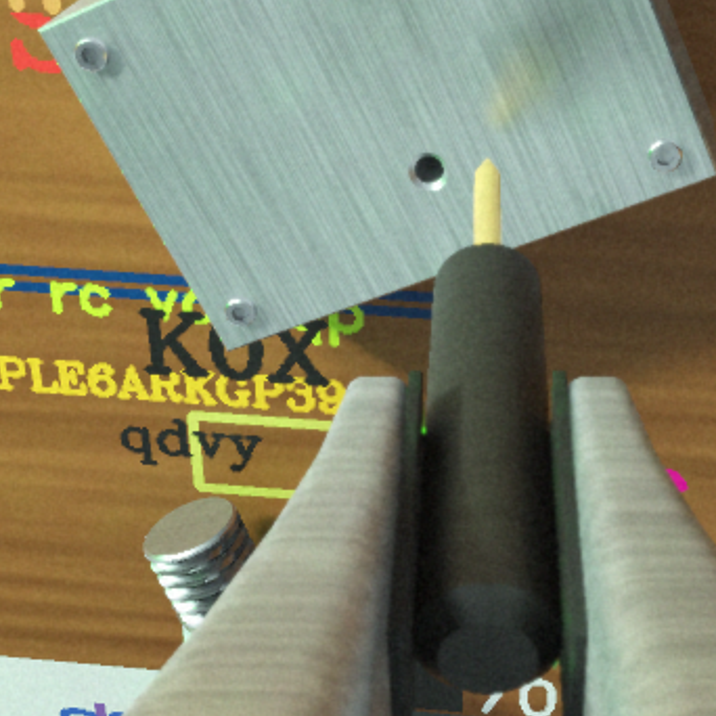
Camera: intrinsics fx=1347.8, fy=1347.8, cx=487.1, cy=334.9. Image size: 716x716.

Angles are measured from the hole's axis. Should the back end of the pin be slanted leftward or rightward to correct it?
It should be slanted leftward.
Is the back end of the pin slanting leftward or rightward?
It slants rightward.
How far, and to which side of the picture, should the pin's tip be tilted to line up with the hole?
7° to the right
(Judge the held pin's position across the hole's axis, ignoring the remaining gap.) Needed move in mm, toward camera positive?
-7 mm
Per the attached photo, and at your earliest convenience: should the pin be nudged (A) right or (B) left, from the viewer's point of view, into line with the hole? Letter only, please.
B
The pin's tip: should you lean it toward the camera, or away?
away
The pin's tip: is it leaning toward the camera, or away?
toward
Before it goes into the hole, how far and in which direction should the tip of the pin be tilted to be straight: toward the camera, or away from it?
2° away from the camera
